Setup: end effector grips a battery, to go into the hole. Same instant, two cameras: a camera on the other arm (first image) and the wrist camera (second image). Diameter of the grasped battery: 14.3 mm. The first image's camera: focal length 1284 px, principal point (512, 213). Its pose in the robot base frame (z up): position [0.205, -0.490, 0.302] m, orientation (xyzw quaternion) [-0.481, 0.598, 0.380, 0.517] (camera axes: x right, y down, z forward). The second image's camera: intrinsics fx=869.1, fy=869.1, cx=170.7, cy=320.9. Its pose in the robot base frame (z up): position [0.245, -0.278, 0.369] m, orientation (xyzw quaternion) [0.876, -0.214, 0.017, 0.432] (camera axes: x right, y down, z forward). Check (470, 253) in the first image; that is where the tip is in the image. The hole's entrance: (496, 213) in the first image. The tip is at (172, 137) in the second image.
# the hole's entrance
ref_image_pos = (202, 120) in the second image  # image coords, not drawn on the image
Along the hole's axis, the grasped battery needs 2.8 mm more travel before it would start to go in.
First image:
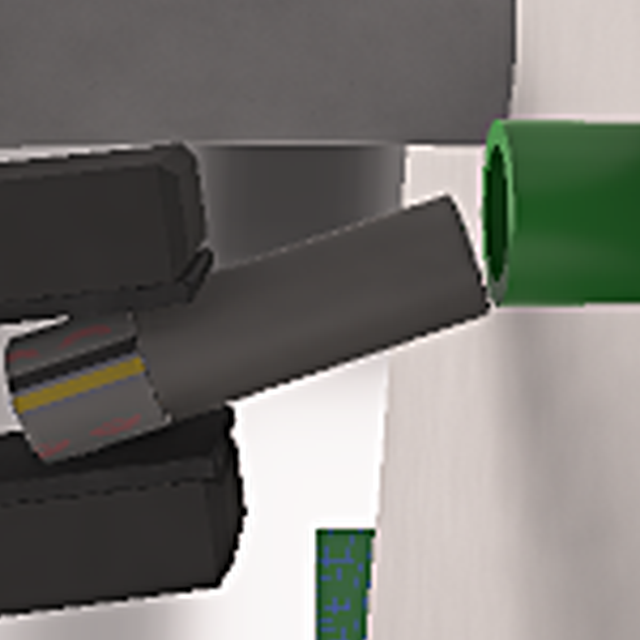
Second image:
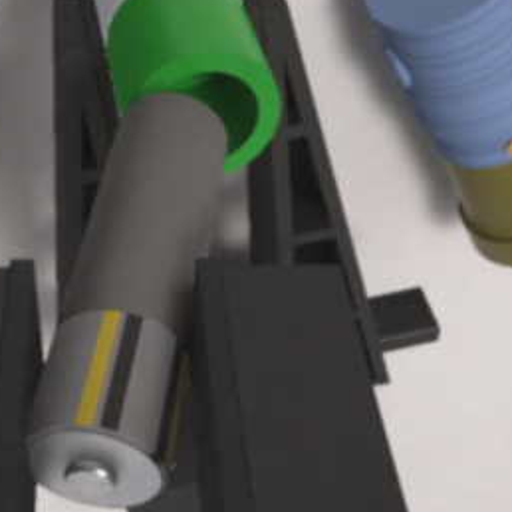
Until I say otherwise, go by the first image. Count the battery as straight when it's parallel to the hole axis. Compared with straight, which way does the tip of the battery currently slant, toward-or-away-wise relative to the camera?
Toward the camera
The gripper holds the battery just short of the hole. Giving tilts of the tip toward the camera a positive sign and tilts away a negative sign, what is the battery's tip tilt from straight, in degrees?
+4°
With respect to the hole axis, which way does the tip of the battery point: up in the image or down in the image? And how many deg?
18° up
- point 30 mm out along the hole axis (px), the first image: (220, 213)
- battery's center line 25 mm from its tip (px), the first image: (254, 325)
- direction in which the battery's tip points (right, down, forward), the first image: [0.94, -0.31, 0.11]
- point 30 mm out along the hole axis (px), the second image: (256, 289)
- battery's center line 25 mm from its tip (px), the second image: (139, 277)
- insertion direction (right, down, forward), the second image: [-0.17, -0.76, 0.62]
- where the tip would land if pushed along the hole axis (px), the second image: (169, 124)
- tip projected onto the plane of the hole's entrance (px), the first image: (495, 253)
